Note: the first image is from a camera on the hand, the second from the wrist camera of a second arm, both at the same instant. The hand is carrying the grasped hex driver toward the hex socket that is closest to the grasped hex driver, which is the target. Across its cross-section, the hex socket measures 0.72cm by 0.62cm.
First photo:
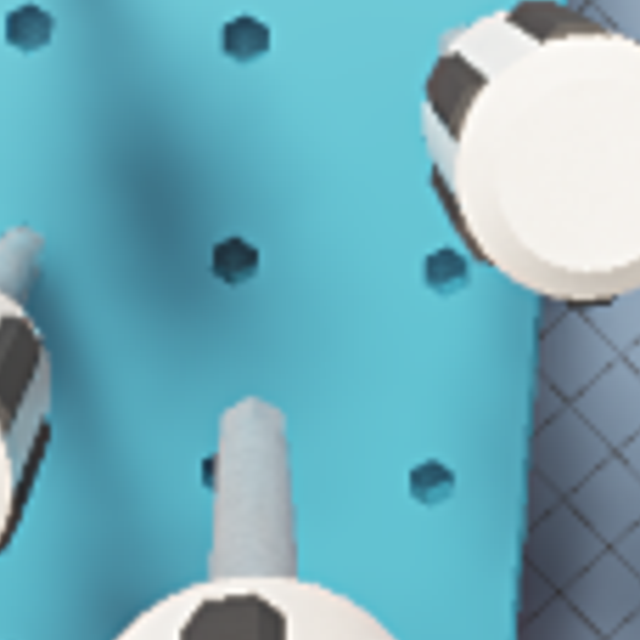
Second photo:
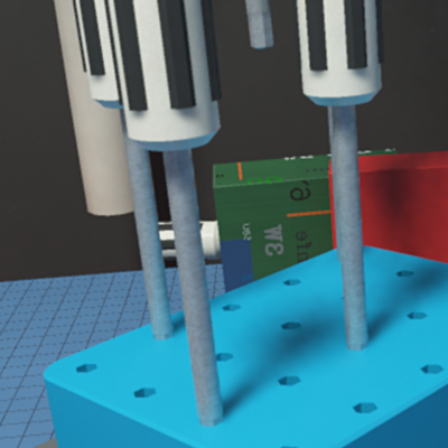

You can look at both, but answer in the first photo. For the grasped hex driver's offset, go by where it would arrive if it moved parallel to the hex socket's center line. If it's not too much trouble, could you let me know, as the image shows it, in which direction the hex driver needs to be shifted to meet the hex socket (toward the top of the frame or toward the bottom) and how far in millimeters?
Toward the top of the frame, 1.0 mm
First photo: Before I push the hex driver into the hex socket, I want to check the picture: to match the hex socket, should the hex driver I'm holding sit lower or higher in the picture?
higher
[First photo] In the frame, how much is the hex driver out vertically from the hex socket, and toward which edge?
1.0 mm, toward the bottom edge
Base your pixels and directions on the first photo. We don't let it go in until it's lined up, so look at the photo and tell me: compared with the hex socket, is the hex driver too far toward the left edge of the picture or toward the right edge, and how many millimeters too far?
Toward the right edge, 2.6 mm
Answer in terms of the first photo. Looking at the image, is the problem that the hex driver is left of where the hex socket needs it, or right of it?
It's right of it.
